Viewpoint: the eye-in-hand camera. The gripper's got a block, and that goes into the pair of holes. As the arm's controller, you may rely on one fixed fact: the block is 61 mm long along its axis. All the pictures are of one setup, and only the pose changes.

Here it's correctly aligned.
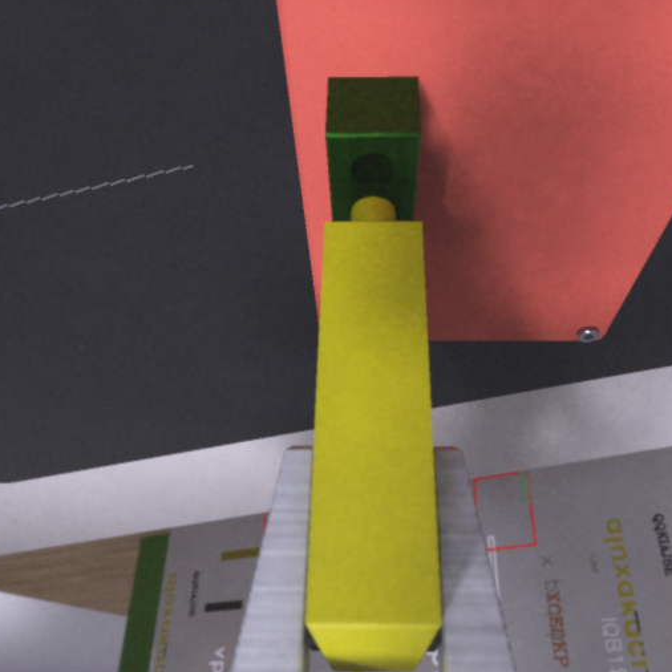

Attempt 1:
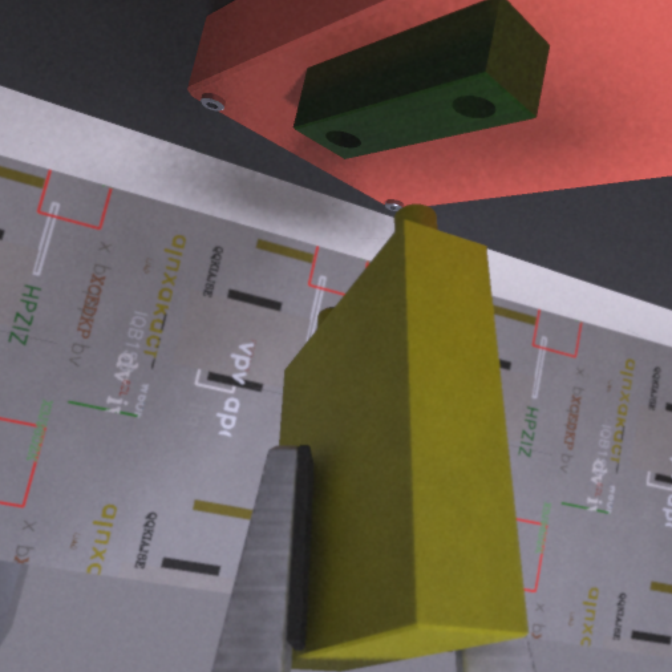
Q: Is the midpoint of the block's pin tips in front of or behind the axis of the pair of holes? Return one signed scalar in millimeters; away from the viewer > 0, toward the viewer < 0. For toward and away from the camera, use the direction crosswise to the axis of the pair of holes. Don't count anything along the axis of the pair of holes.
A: 0.1
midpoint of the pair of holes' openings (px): (402, 124)
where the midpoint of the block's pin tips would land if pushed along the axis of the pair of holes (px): (402, 125)

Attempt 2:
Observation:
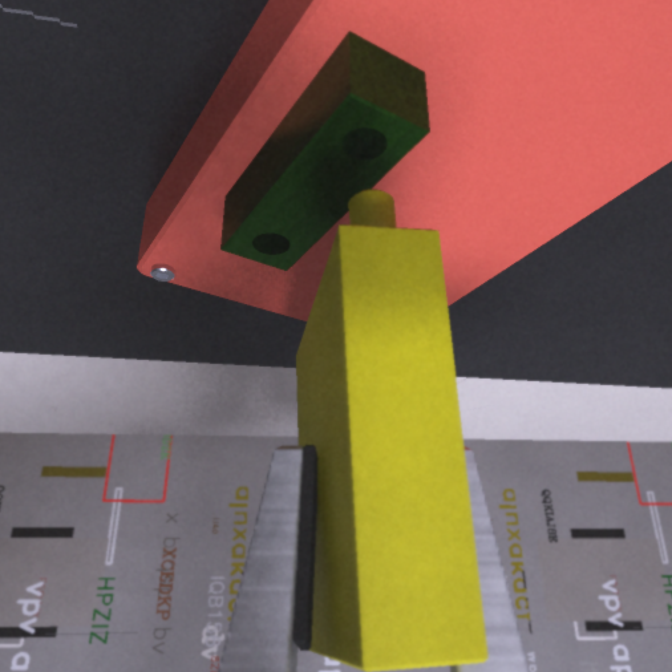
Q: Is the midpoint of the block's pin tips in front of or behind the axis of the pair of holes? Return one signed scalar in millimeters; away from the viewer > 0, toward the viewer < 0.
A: 0.9
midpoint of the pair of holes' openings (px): (313, 199)
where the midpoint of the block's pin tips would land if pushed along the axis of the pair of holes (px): (350, 202)

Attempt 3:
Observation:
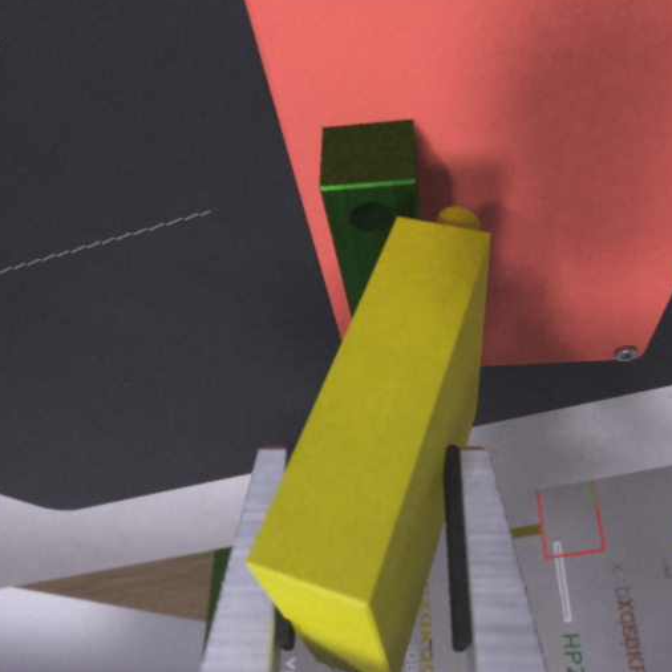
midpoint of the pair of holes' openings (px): (381, 276)
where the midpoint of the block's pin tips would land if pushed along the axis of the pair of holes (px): (457, 274)

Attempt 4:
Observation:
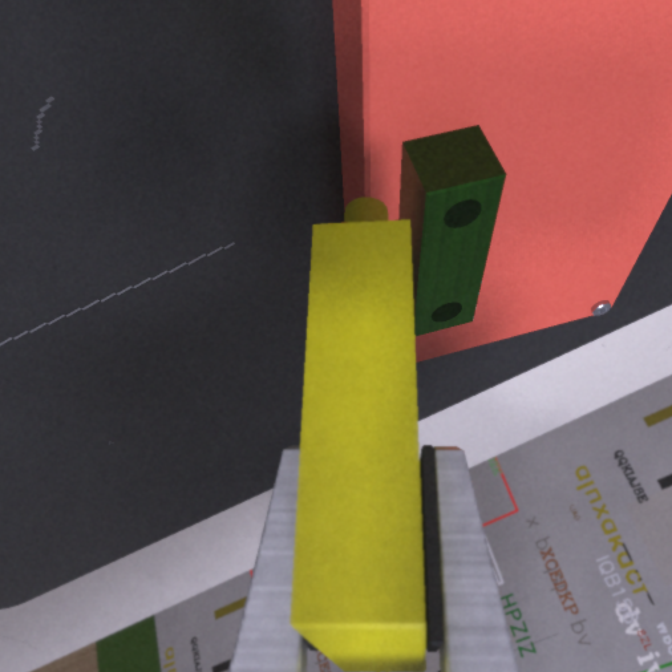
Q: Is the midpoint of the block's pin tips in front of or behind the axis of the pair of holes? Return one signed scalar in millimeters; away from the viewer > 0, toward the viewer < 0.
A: -18.0
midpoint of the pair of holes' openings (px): (453, 268)
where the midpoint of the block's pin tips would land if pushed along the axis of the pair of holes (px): (364, 246)

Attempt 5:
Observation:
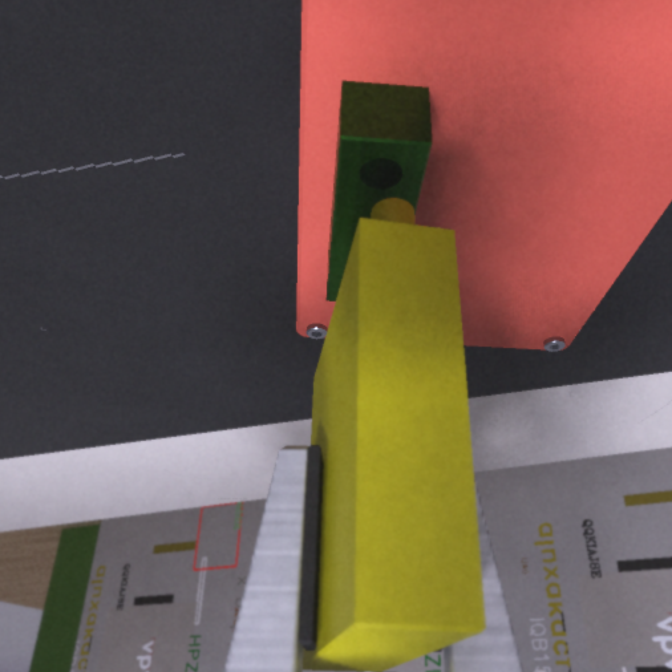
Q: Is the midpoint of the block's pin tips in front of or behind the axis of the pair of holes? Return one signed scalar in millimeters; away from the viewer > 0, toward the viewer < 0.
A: -2.6
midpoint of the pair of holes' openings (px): (371, 235)
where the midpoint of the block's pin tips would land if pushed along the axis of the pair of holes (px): (372, 226)

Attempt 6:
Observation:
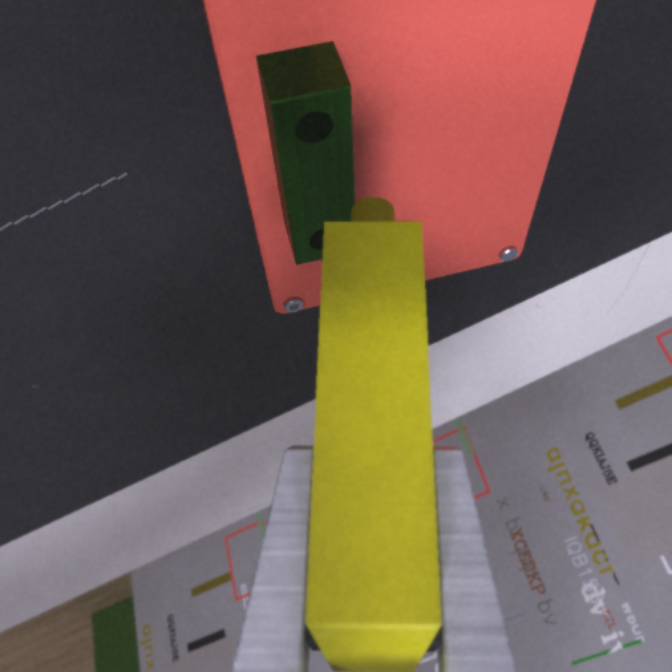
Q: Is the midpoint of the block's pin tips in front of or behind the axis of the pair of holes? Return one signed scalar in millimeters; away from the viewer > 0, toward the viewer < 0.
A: -5.8
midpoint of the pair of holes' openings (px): (320, 188)
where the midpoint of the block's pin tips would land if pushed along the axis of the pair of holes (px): (334, 161)

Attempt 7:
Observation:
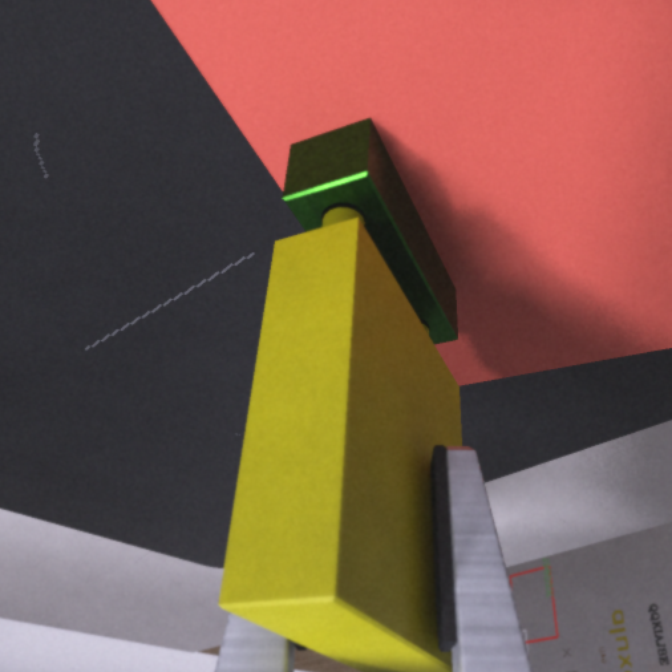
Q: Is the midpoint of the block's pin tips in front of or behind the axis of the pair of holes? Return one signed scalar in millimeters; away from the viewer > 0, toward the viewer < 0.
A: 0.1
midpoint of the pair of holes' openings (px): (380, 278)
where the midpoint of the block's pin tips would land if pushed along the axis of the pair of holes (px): (381, 279)
